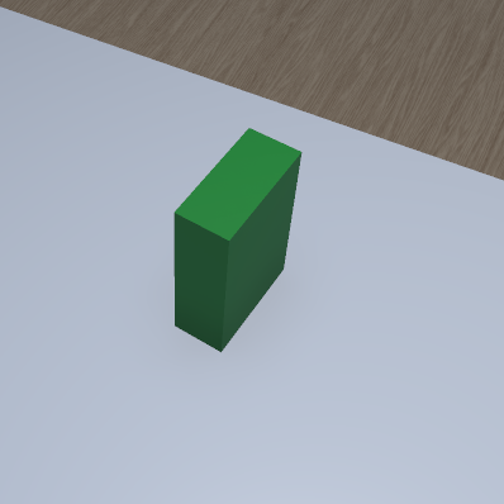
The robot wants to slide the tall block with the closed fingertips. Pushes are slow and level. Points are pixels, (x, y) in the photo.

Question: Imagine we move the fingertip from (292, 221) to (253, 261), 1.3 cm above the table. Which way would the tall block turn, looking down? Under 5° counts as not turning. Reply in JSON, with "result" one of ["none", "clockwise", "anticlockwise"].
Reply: {"result": "none"}
